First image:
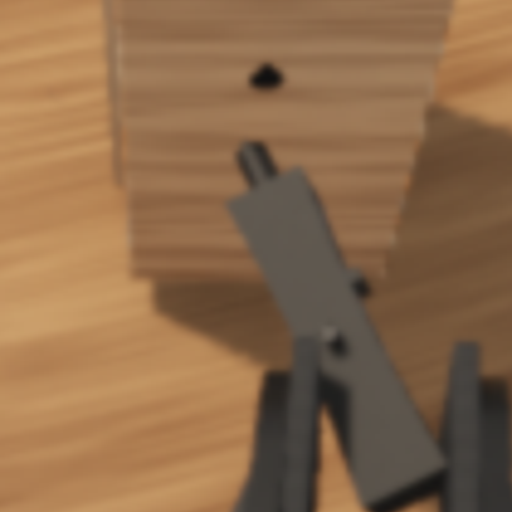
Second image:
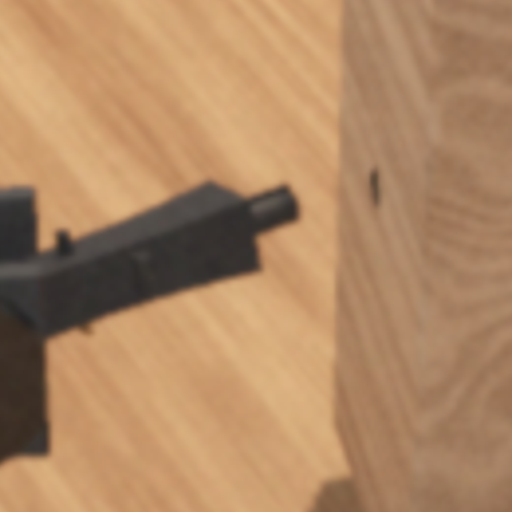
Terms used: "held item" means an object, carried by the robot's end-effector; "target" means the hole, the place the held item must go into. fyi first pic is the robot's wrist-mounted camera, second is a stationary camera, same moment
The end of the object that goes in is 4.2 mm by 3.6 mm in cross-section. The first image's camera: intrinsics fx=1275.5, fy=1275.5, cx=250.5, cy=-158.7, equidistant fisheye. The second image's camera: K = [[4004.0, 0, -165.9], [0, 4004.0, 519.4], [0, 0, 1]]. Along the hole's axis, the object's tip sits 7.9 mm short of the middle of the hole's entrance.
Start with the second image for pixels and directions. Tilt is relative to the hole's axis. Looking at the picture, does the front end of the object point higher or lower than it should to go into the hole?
higher

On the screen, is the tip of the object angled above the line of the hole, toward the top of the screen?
Yes

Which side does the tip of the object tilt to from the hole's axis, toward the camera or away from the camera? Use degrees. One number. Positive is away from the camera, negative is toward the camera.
14

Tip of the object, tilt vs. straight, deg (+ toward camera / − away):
-14°

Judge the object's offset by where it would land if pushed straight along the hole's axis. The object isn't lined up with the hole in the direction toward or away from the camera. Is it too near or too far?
Too far

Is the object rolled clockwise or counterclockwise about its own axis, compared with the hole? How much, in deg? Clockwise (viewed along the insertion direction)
Can't tell exactly from this view: probably between 17 degrees counterclockwise and 50 degrees counterclockwise. I'd look again from closer, or from another side.

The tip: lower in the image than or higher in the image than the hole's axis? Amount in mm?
0 mm
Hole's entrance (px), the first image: (266, 79)
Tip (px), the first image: (250, 151)
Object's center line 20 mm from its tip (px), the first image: (323, 308)
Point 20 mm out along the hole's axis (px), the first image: (278, 238)
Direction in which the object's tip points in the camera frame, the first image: [-0.35, -0.62, 0.70]
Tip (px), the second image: (292, 205)
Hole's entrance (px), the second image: (375, 188)
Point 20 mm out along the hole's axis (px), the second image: (177, 216)
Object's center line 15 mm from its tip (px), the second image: (161, 252)
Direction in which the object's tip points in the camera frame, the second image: [0.90, -0.33, 0.28]
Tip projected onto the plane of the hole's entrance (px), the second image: (369, 194)
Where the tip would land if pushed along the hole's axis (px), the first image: (247, 92)
